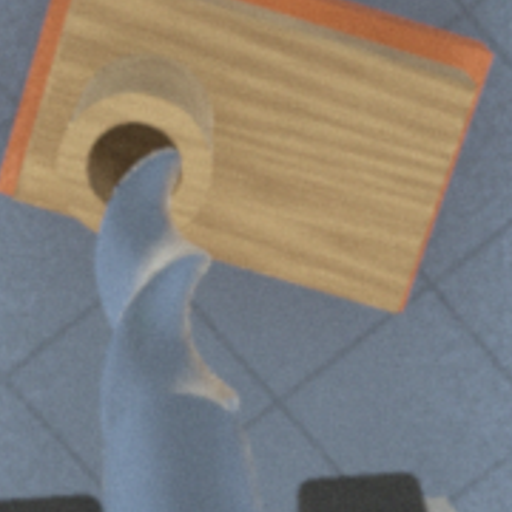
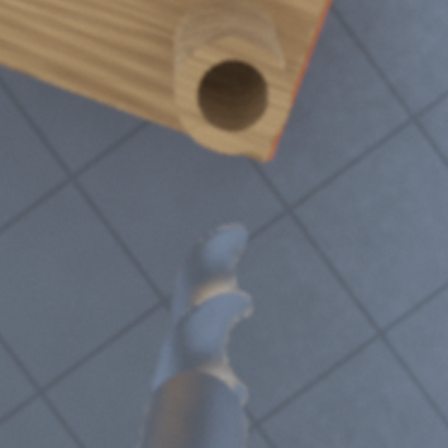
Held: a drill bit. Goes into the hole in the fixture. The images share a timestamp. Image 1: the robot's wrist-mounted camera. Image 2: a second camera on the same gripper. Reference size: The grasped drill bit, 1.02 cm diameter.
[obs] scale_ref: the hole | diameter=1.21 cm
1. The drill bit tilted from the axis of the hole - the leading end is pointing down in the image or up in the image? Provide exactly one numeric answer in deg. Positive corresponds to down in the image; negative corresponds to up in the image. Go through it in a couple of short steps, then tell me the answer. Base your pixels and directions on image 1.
Leading end at (144, 187)
50 mm back along its center line: (174, 444)
If it were straight, that would be at (110, 372)
The difference has a component of 75.0 px down in the image
At about 13.49 px/mm, that's 75.0 / 13.49 = 5.6 mm
Its rear end leans asin(5.6 / 50) = 6° that way, so its leading end points up in the image
Answer: -6
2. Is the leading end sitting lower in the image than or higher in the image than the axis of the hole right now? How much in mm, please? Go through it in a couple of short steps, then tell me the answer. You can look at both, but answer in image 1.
Leading end at (144, 187), hole at (134, 168)
Gap along the axis ≈ 40.9 mm
Pushed straight in, it lands at (159, 103)
Its miss has a component of 65.1 px up in the image
Scale that way ≈ 7.82 px/mm
Offset = 65.1 / 7.82 = 8.3 mm
Answer: higher, 8.3 mm
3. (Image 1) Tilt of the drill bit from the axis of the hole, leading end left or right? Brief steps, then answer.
Leading end at (144, 187)
50 mm back along its center line: (174, 444)
If it were straight, that would be at (110, 372)
The difference has a component of 62.7 px right
At about 14.45 px/mm, that's 62.7 / 14.45 = 4.3 mm
Its rear end leans asin(4.3 / 50) = 5° that way, so its leading end points left
Answer: left
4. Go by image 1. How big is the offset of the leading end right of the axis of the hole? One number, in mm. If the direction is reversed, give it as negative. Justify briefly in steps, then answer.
Leading end at (144, 187), hole at (134, 168)
Gap along the axis ≈ 40.9 mm
Pushed straight in, it lands at (159, 103)
Its miss has a component of 26.3 px right
Scale that way ≈ 8.07 px/mm
Offset = 26.3 / 8.07 = 3.3 mm
Answer: 3.3
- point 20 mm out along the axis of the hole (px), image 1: (124, 211)
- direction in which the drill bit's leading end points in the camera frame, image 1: [-0.09, -0.32, 0.94]
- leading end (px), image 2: (219, 254)
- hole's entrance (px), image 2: (232, 95)
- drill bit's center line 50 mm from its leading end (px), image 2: (196, 416)
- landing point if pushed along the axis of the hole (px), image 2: (210, 144)
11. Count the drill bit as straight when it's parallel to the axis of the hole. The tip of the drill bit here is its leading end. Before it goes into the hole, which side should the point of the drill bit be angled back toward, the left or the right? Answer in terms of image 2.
It should be angled back toward the left.
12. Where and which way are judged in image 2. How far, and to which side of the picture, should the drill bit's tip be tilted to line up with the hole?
4° to the left
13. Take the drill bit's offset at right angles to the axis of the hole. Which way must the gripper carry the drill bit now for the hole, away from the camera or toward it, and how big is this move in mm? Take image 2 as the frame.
Toward the camera, 7.7 mm.
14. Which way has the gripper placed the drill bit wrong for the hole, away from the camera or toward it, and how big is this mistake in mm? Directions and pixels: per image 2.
Away from the camera, 7.7 mm.
